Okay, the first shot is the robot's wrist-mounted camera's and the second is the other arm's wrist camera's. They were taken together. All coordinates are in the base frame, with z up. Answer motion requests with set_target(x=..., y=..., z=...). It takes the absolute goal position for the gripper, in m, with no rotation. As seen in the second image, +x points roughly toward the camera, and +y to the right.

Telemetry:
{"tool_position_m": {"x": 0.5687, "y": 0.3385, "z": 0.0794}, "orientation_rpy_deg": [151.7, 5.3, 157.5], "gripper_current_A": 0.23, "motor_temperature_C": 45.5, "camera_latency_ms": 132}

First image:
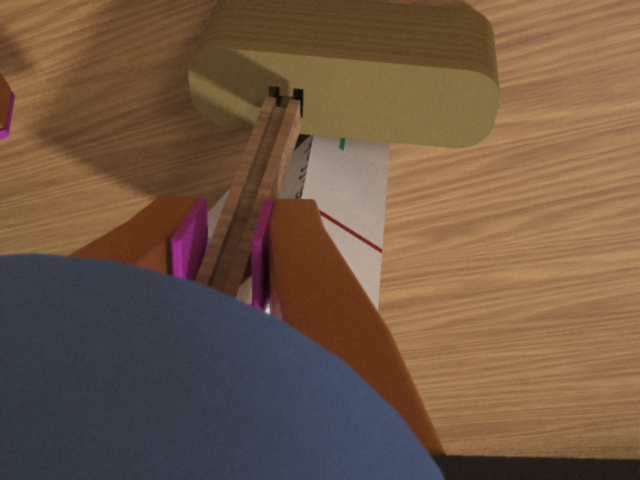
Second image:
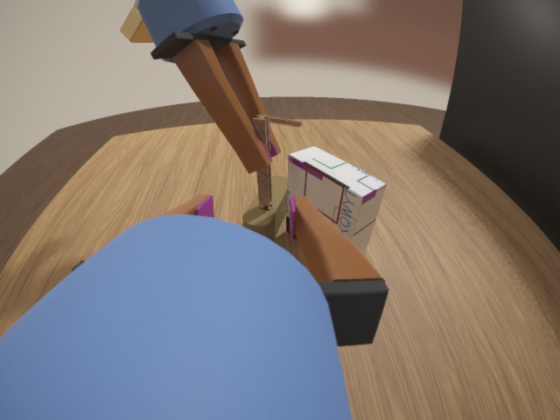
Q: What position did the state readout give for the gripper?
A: {"x": 0.5687, "y": 0.3385, "z": 0.0794}
